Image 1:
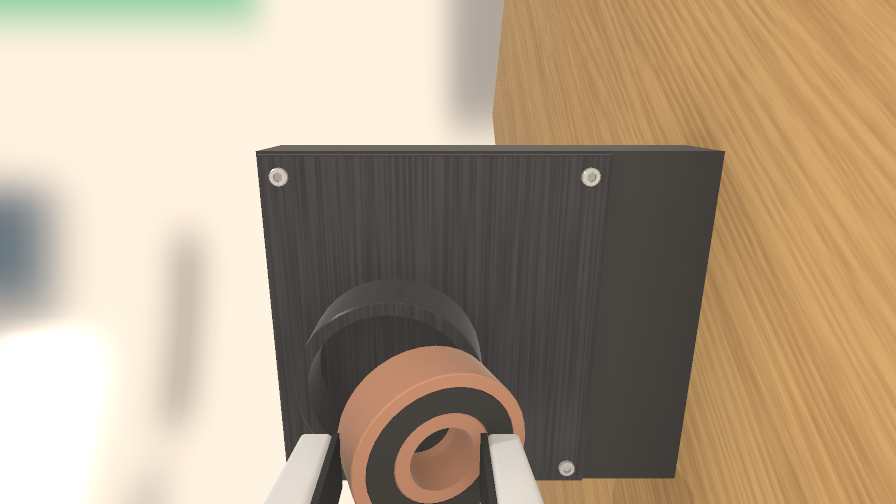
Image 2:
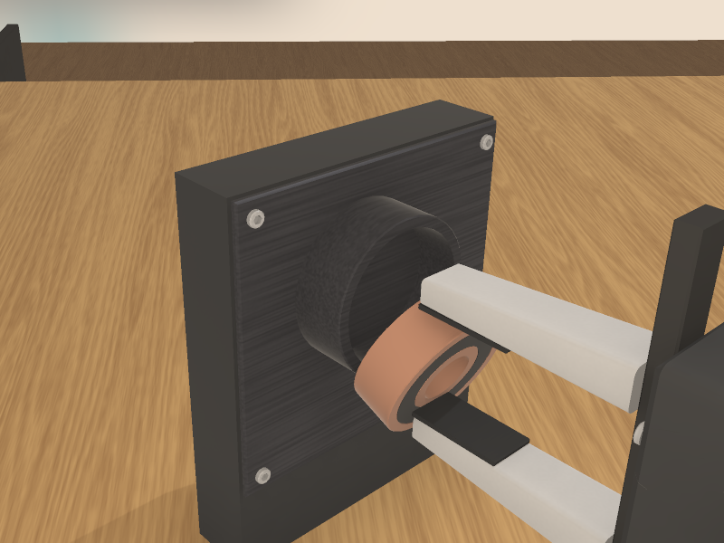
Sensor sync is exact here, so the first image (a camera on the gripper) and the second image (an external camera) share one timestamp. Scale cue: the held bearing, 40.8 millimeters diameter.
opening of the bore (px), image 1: [390, 391]
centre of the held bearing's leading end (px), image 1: [422, 424]
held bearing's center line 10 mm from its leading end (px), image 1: [437, 449]
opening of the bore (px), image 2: [404, 299]
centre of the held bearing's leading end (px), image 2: [413, 341]
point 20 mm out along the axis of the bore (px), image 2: [459, 327]
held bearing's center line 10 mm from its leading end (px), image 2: [437, 367]
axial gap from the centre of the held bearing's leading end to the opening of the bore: 8.0 mm
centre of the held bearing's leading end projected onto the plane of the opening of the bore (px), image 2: [392, 330]
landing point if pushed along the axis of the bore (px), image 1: [423, 405]

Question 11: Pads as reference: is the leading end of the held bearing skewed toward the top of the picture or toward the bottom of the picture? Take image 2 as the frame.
up

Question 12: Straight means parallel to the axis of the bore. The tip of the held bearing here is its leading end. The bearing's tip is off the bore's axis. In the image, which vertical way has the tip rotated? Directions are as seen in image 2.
Up

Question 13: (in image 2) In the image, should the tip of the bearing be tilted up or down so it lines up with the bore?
down

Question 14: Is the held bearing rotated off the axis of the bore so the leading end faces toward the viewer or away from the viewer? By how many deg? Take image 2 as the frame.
13.7 degrees toward
